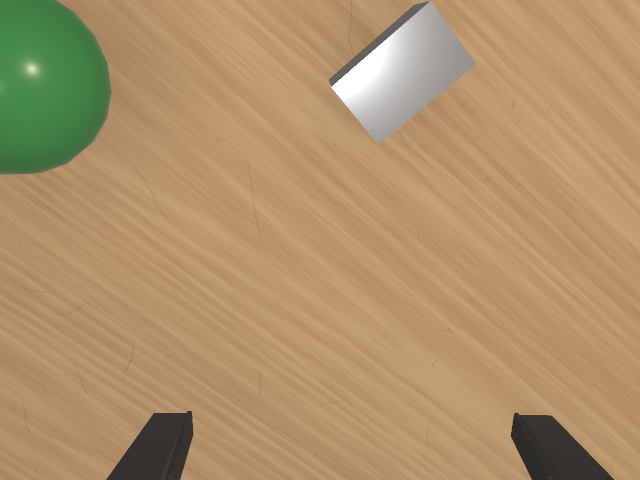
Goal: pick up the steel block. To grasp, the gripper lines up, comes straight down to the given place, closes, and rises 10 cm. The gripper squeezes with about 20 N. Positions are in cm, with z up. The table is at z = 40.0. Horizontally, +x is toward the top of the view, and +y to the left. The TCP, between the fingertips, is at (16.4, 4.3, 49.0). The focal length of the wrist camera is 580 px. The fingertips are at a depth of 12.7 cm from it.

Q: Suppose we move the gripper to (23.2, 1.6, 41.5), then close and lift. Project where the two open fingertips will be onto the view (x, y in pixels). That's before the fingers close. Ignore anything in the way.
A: (316, 71) and (547, 75)

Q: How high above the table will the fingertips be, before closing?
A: 1.5 cm

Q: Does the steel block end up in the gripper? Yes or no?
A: Yes

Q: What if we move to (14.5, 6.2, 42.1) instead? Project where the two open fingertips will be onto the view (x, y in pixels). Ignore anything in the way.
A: (181, 339) and (386, 341)

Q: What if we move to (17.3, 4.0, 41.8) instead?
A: (243, 259) and (454, 261)
